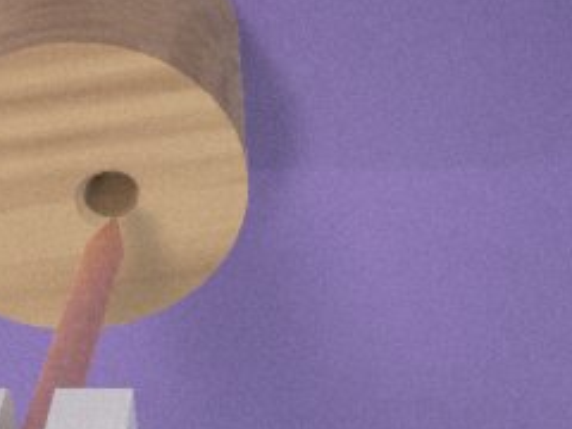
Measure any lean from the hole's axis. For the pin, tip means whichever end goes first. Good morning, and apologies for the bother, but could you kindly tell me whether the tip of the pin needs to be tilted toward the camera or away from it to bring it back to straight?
Toward
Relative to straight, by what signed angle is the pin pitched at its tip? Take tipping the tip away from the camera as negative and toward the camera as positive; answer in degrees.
-3°
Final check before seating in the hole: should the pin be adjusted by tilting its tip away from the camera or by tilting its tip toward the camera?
It should be adjusted by tilting its tip 3° toward the camera.
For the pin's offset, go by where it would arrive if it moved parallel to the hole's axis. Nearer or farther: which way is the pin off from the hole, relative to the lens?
Nearer
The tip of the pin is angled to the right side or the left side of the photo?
It is angled to the right side.
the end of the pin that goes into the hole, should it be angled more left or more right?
left
